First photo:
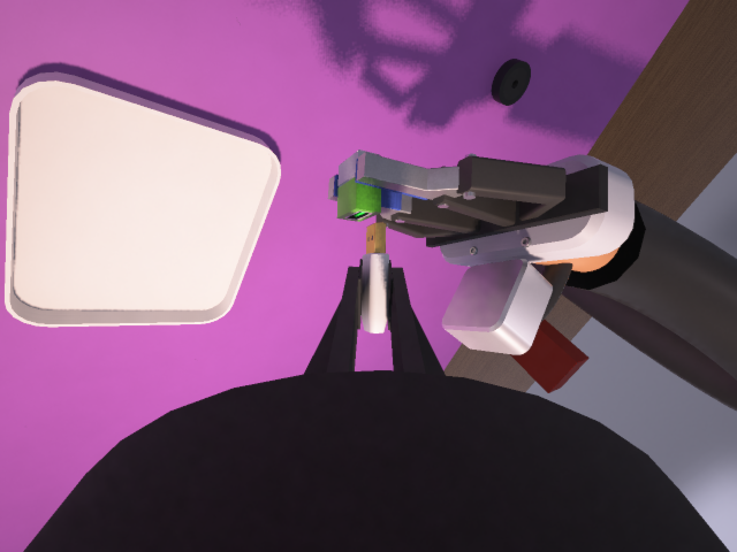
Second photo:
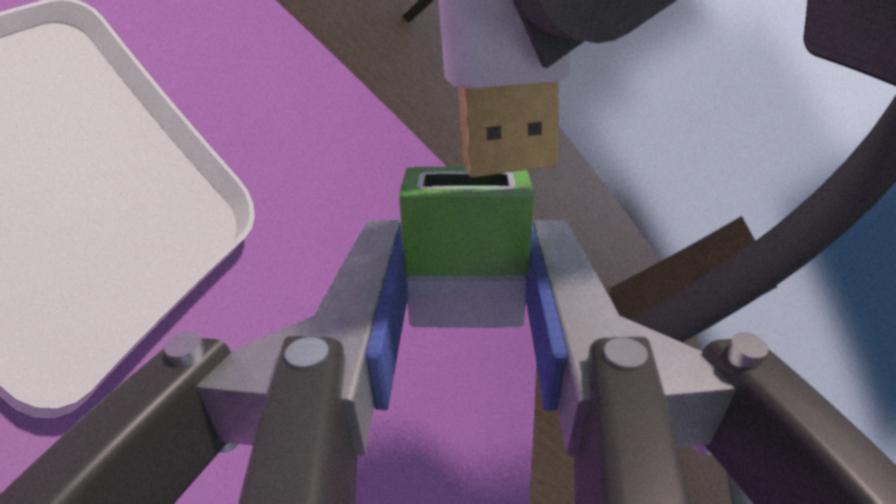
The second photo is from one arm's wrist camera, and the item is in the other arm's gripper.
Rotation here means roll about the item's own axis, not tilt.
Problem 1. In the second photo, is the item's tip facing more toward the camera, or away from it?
away
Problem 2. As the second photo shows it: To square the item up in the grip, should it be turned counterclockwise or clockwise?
counterclockwise
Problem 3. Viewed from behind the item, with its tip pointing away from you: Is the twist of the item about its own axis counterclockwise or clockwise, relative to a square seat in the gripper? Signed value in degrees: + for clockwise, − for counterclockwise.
18
